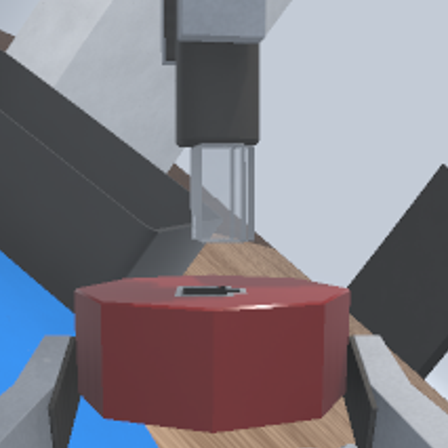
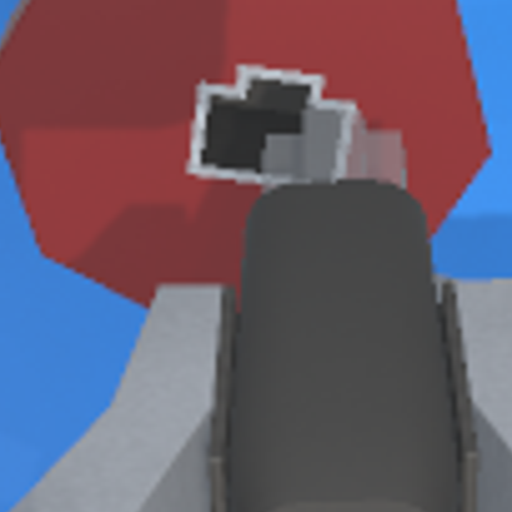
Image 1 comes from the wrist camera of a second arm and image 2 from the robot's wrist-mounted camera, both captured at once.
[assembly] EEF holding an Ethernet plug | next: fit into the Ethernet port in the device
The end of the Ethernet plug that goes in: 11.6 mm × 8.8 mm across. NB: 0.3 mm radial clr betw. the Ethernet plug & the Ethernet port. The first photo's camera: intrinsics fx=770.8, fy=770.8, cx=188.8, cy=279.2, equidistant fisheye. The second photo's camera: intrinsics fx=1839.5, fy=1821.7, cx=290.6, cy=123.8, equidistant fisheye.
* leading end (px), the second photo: (333, 166)
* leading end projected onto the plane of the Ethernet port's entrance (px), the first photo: (217, 294)
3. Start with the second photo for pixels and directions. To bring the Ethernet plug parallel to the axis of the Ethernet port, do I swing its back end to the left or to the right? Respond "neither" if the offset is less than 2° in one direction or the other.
neither
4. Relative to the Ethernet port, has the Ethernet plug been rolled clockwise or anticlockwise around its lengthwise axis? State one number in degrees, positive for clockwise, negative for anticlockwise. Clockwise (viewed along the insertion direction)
-10
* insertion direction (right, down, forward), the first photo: [0.00, 0.99, 0.11]
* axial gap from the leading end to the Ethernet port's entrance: 8.6 mm
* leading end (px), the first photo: (217, 240)
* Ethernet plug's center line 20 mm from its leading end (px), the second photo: (337, 276)
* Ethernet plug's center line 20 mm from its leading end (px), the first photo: (216, 113)
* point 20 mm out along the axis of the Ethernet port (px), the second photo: (267, 239)
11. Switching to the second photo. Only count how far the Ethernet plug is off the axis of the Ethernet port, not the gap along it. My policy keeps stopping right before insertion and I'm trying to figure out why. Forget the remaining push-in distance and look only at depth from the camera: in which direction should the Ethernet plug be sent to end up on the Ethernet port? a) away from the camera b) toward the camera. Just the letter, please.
a
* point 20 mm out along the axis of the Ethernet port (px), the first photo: (204, 169)
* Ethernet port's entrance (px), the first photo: (204, 290)
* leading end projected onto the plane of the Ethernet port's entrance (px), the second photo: (332, 126)
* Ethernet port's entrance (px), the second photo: (271, 138)
